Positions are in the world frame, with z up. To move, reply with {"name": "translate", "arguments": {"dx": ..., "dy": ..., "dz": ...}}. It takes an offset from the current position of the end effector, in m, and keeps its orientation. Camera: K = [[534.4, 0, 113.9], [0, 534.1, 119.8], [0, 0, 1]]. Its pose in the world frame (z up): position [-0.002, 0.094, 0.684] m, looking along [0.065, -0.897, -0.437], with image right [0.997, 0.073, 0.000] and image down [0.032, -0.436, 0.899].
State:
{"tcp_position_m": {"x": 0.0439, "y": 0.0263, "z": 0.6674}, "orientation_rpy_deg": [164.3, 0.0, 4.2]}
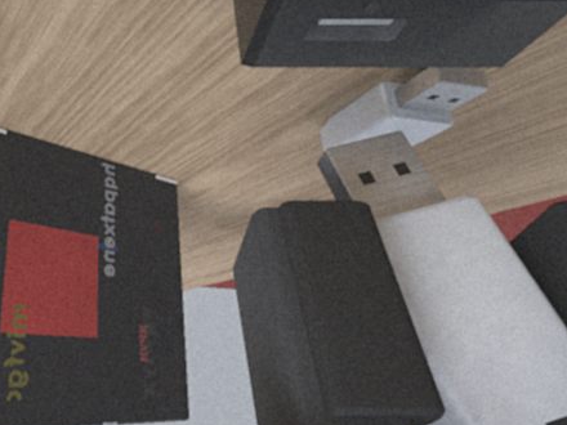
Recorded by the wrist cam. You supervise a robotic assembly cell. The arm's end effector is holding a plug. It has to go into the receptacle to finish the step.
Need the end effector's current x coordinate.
0.0439
